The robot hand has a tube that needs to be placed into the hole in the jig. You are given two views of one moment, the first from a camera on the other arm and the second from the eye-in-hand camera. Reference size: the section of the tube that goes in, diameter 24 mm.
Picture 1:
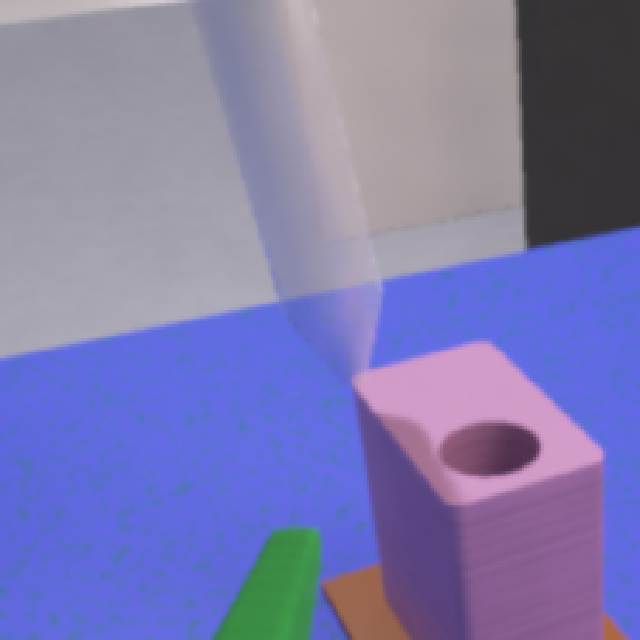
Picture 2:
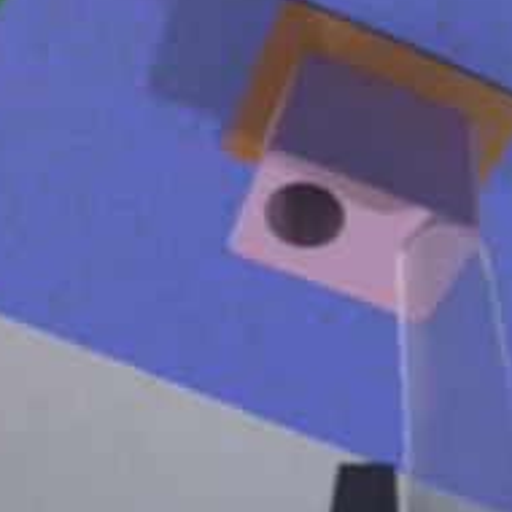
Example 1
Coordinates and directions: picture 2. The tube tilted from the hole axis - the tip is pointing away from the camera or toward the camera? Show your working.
If it were straight, the tube would be seen about 35° from end-on
It's seen about 31° from end-on
Its rear end leans 35 - 31 = 4° toward the camera, so its tip points away from the camera
Final answer: Away
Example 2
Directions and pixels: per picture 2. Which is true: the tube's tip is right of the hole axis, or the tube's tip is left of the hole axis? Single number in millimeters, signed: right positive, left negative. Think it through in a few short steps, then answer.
Tip at (436, 221), hole at (304, 216)
Gap along the axis ≈ 8.3 mm
Pushed straight in, it lands at (437, 205)
Its miss has a component of 130.5 px right
Scale that way ≈ 3.41 px/mm
Offset = 130.5 / 3.41 = 38.3 mm
Final answer: 38.3
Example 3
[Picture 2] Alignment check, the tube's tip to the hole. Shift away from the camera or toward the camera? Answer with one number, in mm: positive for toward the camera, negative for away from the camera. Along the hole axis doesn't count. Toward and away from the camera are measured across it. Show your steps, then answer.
Picture 2: tip at (436, 221), hole at (304, 216)
Picture 1: tip at (354, 379), hole at (489, 448)
Let g be the gap along the axis, d the offset away from picture 2's camera, and s the offset to the right in picture 2
s ≈ 38.3 mm
In picture 2 it looks -7.2 mm out along the axis: 0.58 g + 0.81 d - 0.11 s = -7.2
In picture 1 it looks 19.2 mm out along the axis: 0.84 g + 0.35 d + 0.41 s = 19.2
Solving: g = 8.1 mm, d = -9.5 mm
Final answer: -9.5
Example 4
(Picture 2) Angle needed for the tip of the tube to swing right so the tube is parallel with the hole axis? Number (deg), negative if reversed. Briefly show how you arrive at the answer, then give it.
Tip at (436, 221)
50 mm back along its center line: (450, 329)
If it were straight, that would be at (434, 340)
The difference has a component of 13.7 px right
At about 4.17 px/mm, that's 13.7 / 4.17 = 3.3 mm
Its rear end leans asin(3.3 / 50) = 4° that way, so its tip points left
Final answer: 4
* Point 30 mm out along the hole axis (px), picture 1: (481, 333)
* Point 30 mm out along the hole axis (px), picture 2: (290, 278)
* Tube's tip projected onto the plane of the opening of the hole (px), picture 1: (358, 408)
